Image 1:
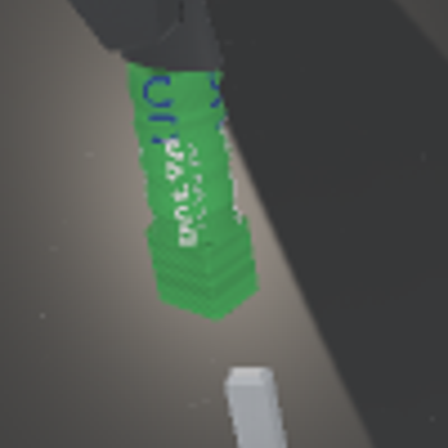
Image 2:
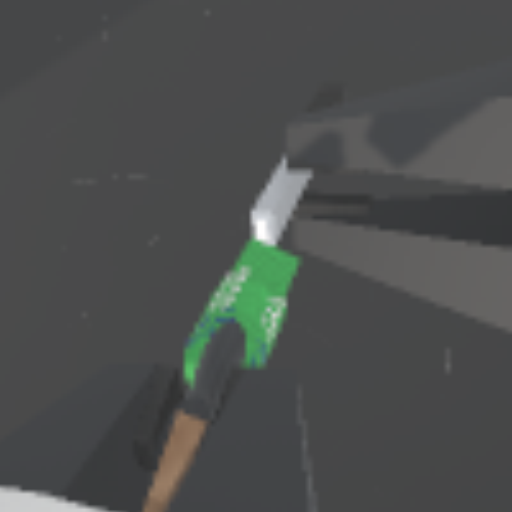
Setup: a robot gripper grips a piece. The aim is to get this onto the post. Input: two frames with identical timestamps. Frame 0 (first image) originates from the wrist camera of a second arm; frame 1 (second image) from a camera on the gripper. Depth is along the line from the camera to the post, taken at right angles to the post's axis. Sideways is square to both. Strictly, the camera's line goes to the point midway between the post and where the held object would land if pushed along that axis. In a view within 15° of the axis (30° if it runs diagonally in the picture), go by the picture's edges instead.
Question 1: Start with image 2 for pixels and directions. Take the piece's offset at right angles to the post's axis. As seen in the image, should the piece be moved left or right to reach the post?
Left
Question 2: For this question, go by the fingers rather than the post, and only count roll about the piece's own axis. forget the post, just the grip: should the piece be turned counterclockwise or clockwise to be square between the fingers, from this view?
counterclockwise
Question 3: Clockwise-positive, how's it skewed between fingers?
+25°
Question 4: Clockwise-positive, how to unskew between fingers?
-25°
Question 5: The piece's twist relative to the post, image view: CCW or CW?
CW
